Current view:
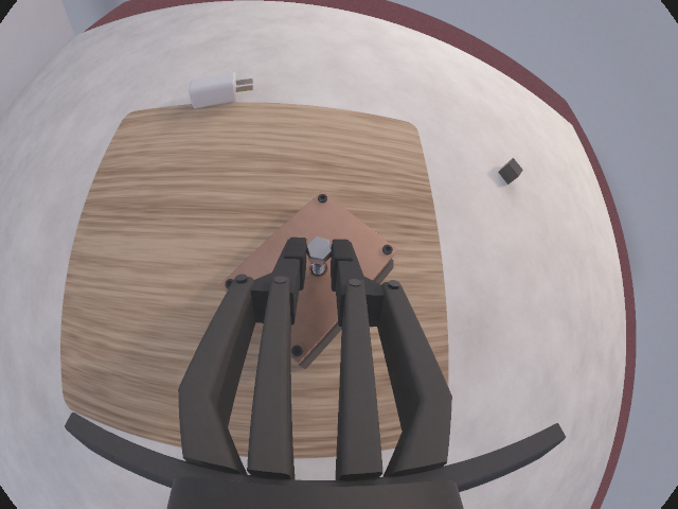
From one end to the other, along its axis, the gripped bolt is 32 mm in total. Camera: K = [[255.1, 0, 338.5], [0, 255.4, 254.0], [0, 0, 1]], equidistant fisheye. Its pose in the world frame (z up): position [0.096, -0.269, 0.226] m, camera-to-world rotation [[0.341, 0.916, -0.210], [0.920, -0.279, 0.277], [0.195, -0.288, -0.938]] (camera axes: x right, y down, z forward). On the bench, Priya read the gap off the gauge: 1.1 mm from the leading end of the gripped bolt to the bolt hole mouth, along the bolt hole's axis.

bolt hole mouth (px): (318, 267)
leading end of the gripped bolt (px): (318, 268)
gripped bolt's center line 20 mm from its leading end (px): (318, 256)
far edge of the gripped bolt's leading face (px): (318, 262)
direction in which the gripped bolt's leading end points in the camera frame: [-0.09, 0.38, 0.92]
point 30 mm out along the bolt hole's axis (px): (318, 248)
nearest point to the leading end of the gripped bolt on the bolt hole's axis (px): (318, 267)
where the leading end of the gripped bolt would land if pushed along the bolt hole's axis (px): (318, 269)
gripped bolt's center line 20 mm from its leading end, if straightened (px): (318, 256)

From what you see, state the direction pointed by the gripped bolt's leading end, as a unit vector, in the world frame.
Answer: [0.13, 0.07, -0.99]

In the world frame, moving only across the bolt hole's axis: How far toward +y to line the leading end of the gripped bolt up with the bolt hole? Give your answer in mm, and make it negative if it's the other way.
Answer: 0.2
